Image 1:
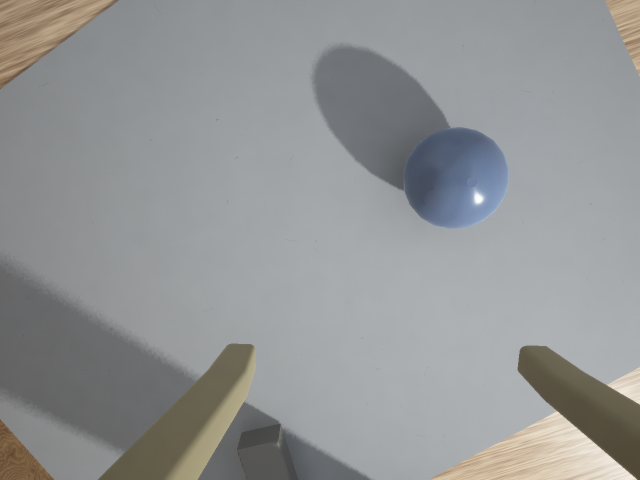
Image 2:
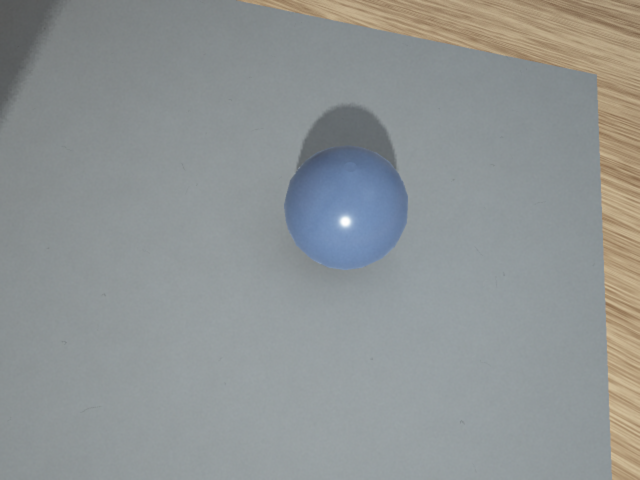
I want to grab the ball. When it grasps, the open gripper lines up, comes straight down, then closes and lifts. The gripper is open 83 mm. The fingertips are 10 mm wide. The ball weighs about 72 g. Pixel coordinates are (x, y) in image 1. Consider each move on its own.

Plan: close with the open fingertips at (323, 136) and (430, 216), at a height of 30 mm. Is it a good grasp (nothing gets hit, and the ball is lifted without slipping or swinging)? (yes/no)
no

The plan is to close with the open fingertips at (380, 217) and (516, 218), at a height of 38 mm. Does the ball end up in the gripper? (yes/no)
no

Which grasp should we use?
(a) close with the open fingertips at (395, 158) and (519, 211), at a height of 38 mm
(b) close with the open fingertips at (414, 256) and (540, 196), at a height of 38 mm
(a)
